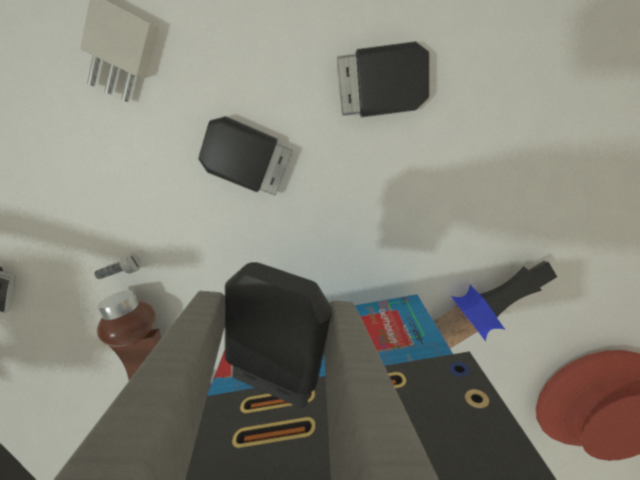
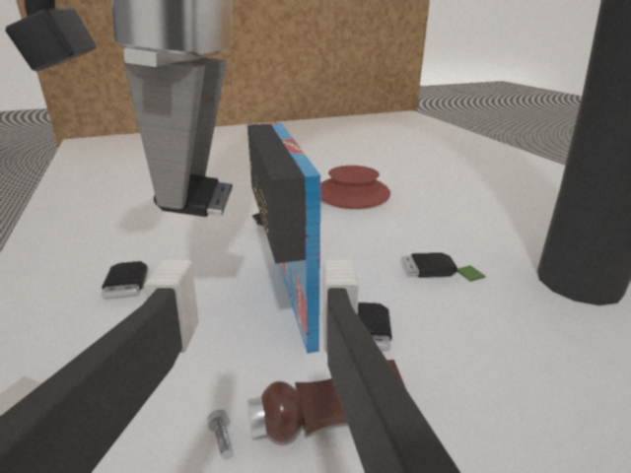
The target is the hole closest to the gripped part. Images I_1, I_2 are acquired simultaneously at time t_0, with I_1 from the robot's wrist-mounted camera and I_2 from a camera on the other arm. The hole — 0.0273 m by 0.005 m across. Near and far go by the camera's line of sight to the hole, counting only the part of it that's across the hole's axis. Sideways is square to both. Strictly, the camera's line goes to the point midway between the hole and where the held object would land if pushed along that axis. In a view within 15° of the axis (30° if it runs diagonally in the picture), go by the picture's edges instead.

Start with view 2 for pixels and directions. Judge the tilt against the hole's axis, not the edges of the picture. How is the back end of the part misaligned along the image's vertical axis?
Tilted up

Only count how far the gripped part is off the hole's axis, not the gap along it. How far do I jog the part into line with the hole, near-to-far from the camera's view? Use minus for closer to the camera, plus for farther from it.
-2.9 mm

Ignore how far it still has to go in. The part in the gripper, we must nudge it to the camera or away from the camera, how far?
To the camera, 2.9 mm.

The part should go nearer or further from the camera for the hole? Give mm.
Nearer, 2.9 mm.

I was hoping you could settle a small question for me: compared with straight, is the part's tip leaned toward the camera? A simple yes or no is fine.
Yes

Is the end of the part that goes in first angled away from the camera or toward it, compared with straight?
toward

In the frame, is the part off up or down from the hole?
up
